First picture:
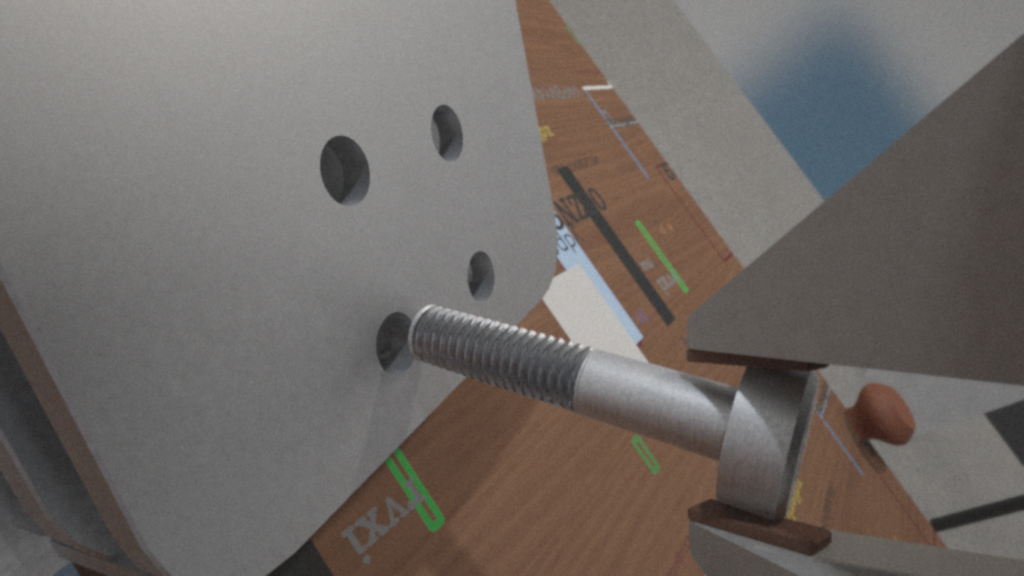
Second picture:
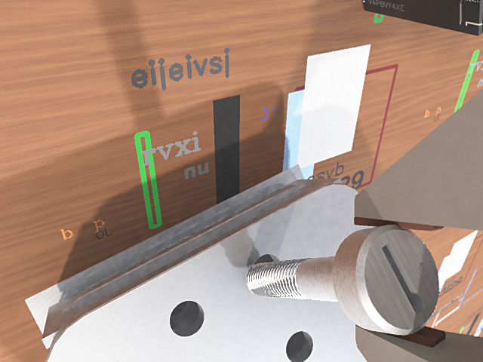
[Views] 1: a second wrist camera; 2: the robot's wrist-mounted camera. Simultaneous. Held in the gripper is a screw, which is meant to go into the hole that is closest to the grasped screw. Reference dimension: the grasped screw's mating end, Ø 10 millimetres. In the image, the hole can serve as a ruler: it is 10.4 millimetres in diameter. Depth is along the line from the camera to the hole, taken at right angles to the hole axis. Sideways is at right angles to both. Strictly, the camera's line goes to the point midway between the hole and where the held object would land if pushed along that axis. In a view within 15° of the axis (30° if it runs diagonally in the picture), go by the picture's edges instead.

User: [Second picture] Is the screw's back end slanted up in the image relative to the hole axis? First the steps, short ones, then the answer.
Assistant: Tip at (260, 279)
50 mm back along its center line: (370, 278)
If it were straight, that would be at (373, 336)
The difference has a component of 52.1 px up in the image
At about 5.27 px/mm, that's 52.1 / 5.27 = 9.9 mm
Its back end leans asin(9.9 / 50) = 11° that way, so its tip points down in the image
Answer: Yes

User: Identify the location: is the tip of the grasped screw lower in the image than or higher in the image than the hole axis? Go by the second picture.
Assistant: Lower

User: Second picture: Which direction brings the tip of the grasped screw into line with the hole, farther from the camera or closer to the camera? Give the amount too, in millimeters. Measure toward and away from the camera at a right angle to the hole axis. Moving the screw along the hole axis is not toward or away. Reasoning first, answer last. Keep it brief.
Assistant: The second picture: tip at (260, 279), hole at (267, 270)
The first picture: tip at (425, 332), hole at (397, 343)
Let g be the gap along the axis, d the offset away from the second picture's camera, and s the offset downward in the second picture
s ≈ 3.4 mm
In the second picture it looks -1.1 mm out along the axis: 0.49 g + 0.87 d - 0.02 s = -1.1
In the first picture it looks 4.6 mm out along the axis: 0.78 g - 0.58 d + 0.24 s = 4.6
Solving: g = 2.8 mm, d = -2.8 mm
Answer: Farther, 2.8 mm
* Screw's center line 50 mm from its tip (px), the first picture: (732, 425)
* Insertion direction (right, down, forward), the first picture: [-0.88, 0.01, 0.48]
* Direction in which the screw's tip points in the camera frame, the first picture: [-0.85, -0.20, 0.49]
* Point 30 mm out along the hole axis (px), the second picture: (321, 294)
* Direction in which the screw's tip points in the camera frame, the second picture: [-0.39, 0.23, 0.89]
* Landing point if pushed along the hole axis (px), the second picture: (256, 277)
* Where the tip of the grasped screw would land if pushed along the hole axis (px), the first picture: (412, 331)

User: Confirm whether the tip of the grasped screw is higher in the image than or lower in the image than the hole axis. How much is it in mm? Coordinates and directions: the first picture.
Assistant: Higher, 2.1 mm

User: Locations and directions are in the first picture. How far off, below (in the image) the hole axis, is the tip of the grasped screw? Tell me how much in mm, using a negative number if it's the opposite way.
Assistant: -2.1

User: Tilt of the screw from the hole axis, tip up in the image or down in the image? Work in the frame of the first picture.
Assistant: Up

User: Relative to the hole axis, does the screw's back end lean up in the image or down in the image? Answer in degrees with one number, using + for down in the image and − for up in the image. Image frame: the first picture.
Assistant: 13
